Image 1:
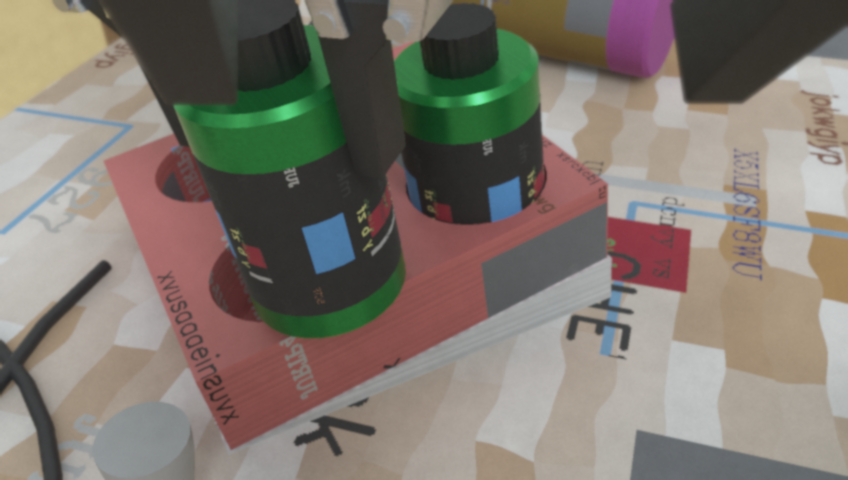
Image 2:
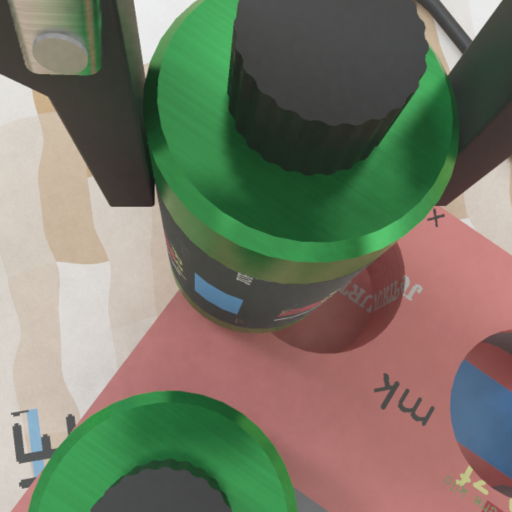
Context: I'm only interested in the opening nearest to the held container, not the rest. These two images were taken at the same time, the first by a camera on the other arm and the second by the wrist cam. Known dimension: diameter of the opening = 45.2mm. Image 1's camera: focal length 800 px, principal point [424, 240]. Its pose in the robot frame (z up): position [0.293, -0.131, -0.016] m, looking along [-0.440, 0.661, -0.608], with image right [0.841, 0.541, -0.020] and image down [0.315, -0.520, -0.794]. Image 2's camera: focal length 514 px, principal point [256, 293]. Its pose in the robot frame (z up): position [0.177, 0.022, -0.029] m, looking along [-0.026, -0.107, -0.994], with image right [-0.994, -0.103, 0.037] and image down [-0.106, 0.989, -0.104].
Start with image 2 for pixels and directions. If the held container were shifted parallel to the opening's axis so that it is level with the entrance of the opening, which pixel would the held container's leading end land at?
[252, 254]
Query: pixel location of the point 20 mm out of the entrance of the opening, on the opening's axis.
[345, 247]
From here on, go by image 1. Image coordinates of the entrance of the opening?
[283, 265]
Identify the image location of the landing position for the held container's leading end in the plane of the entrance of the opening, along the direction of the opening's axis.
[332, 289]
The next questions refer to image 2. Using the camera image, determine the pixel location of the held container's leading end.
[253, 252]
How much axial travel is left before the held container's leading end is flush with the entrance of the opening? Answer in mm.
2 mm
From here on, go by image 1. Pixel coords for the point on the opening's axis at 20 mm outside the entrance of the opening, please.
[265, 213]
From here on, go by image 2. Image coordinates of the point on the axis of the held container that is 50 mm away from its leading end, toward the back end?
[284, 166]
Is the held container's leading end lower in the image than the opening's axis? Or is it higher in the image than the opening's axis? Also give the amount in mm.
Higher, 4 mm
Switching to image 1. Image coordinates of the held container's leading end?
[330, 285]
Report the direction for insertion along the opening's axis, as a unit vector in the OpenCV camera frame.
[0.14, 0.75, 0.65]
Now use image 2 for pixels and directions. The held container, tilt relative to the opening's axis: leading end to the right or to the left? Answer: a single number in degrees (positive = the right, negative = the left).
0
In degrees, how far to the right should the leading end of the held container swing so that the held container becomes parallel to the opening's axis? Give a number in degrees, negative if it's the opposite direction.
0
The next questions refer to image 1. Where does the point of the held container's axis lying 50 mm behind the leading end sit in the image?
[285, 137]
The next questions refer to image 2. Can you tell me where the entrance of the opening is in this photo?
[324, 269]
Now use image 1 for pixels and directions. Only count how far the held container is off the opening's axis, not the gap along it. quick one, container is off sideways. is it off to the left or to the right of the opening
to the right
